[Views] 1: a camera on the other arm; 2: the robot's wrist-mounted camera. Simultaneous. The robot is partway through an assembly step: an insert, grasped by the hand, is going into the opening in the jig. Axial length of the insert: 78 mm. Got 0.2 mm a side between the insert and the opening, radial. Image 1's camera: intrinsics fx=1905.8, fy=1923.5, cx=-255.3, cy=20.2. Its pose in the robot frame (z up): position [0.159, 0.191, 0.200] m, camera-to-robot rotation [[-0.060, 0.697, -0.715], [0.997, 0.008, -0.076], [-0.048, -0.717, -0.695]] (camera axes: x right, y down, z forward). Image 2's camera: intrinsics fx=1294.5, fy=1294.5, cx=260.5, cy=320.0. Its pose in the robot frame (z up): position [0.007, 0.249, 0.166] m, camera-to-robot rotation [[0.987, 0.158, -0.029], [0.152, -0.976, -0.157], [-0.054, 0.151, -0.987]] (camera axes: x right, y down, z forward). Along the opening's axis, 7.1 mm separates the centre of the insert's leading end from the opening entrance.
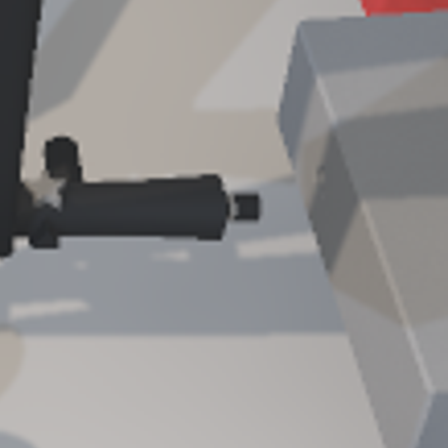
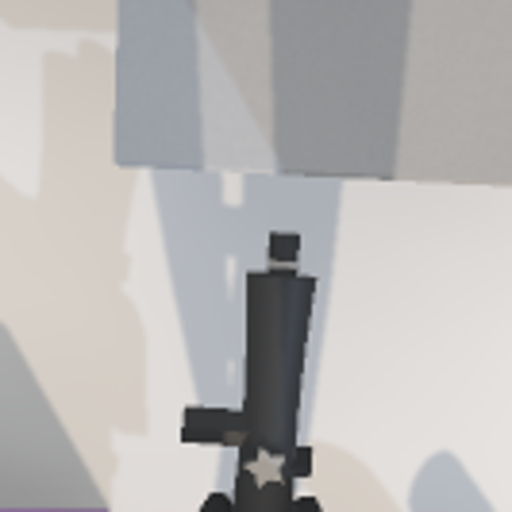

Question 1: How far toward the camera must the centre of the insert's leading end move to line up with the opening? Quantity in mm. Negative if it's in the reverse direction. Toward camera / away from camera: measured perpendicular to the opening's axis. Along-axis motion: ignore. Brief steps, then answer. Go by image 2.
Image 2: leading end at (285, 233), opening at (287, 171)
Image 1: leading end at (257, 206), opening at (320, 182)
Let g be the gap along the axis, d the offset away from image 2's camera, and s the offset to the right in image 2
s ≈ 0.1 mm
In image 2 it looks 7.0 mm out along the axis: 1.0 g - 0.04 d = 7.0
In image 1 it looks 2.5 mm across the axis (down is positive): 0.62 d + 0.78 s = 2.5
Solving: g = 7.2 mm, d = 3.9 mm
Answer: 3.9
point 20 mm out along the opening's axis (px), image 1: (156, 192)
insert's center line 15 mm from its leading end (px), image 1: (135, 208)
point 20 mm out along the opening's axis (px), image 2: (278, 349)
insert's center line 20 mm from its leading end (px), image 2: (271, 405)
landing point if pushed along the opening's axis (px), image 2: (288, 170)
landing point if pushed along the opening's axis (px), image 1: (315, 203)
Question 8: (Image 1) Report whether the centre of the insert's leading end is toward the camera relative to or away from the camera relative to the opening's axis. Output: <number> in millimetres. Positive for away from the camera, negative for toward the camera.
3.0
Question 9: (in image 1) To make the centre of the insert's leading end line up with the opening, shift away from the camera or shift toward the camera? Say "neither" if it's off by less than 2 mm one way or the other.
toward
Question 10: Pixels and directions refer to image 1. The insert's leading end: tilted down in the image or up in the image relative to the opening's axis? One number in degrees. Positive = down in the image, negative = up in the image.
3
